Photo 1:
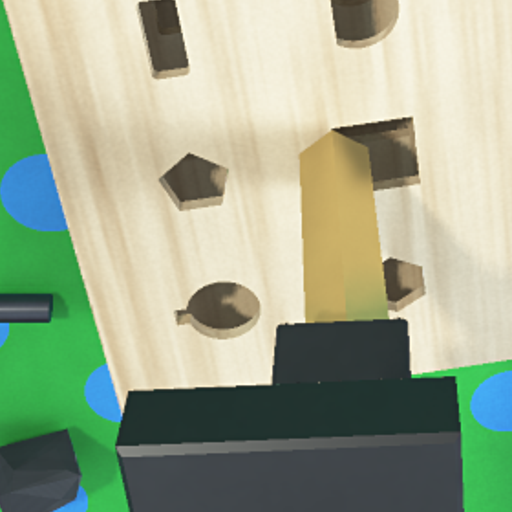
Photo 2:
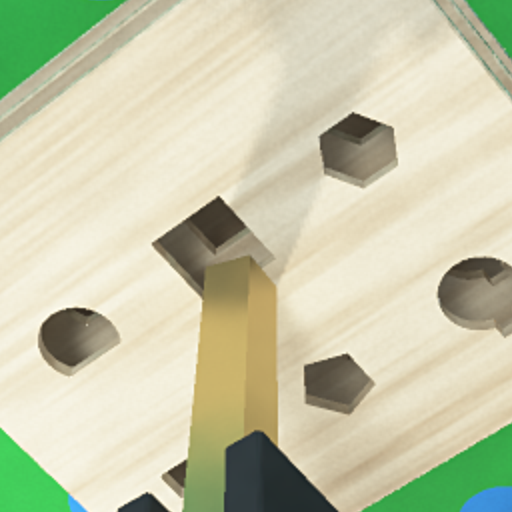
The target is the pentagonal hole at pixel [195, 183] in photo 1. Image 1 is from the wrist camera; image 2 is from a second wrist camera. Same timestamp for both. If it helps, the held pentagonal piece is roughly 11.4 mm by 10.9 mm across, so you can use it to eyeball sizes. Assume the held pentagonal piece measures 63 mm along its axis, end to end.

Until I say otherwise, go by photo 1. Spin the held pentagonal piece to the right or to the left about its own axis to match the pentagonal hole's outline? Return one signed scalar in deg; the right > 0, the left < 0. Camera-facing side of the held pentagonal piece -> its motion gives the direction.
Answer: -3

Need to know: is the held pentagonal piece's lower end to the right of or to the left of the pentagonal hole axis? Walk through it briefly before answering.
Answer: Tip at [334, 159], pentagonal hole at [195, 183]
Gap along the axis ≈ 0.4 mm
Pushed straight in, it lands at [334, 158]
Its miss has a component of 139.3 px to the right
Scale that way ≈ 6.03 px/mm
Offset = 139.3 / 6.03 = 23.1 mm
Final answer: right

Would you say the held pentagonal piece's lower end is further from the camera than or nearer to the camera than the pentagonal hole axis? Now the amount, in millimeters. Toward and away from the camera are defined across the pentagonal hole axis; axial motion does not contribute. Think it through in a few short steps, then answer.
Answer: Photo 1: tip at [334, 159], pentagonal hole at [195, 183]
Photo 2: tip at [237, 287], pentagonal hole at [336, 384]
Let g be the gap along the axis, d the offset away from photo 1's camera, and s the offset to the right in photo 1
s ≈ 23.1 mm
In photo 1 it looks -4.9 mm out along the axis: 0.58 g + 0.81 d - 0.08 s = -4.9
In photo 2 it looks -14.5 mm out along the axis: 0.59 g - 0.39 d - 0.7 s = -14.5
Solving: g = 0.2 mm, d = -3.9 mm
Final answer: 3.9 mm nearer

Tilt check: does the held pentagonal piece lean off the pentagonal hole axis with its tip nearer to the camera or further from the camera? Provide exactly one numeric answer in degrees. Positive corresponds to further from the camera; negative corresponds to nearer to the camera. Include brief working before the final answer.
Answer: Tip at [334, 159]
30 mm back along its center line: [344, 285]
If it were straight, that would be at [348, 280]
The difference has a component of 5.0 px further from the camera
At about 5.52 px/mm, that's 5.0 / 5.52 = 0.9 mm
Its back end leans asin(0.9 / 30) = 2° that way, so its tip points nearer to the camera
Final answer: -2
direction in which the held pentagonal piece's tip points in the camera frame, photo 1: [-0.06, -0.46, 0.88]
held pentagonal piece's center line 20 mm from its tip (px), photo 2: [234, 364]
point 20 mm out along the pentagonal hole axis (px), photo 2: [337, 469]
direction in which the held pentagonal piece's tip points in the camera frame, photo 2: [0.03, -0.38, 0.92]
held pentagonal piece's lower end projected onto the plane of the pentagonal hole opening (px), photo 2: [238, 285]
